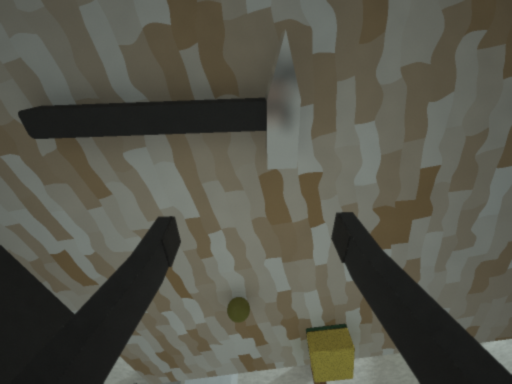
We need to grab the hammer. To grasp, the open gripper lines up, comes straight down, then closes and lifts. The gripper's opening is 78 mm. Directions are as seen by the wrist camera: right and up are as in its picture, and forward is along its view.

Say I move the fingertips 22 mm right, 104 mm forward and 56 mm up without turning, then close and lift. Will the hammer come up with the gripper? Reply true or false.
true

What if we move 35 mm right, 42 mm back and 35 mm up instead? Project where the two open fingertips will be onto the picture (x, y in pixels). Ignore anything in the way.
(243, 141) and (486, 136)

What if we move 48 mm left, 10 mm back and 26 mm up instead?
(67, 176) and (237, 172)

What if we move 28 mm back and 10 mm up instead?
(153, 216) and (357, 211)
